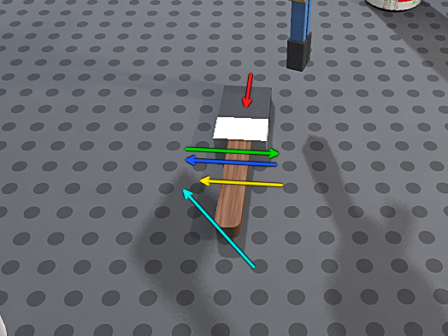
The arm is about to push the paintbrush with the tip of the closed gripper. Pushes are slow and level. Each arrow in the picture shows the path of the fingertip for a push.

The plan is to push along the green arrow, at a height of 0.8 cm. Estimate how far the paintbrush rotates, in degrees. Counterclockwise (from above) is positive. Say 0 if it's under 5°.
29
